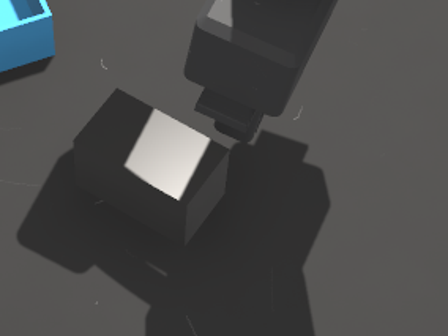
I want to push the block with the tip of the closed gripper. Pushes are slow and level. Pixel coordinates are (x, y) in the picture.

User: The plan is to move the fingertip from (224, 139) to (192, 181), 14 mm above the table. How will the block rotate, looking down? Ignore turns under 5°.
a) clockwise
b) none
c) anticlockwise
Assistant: a
